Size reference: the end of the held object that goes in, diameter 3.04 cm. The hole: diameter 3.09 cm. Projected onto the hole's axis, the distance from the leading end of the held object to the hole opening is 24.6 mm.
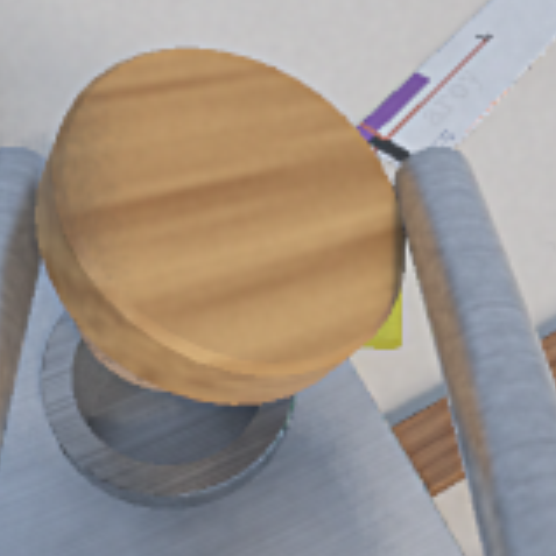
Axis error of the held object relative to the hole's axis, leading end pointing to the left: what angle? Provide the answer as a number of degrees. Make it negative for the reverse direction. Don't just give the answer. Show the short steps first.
Leading end at (161, 301)
20 mm back along its center line: (216, 228)
If it were straight, that would be at (154, 224)
The difference has a component of 61.7 px to the right
At about 8.62 px/mm, that's 61.7 / 8.62 = 7.2 mm
Its rear end leans asin(7.2 / 20) = 21° that way, so its leading end points to the left
So: 21
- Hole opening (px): (168, 372)
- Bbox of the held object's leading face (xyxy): [68, 219, 249, 391]
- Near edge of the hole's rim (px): (177, 464)
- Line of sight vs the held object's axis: 32°
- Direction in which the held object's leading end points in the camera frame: [-0.33, 0.56, 0.76]
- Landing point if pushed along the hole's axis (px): (168, 371)
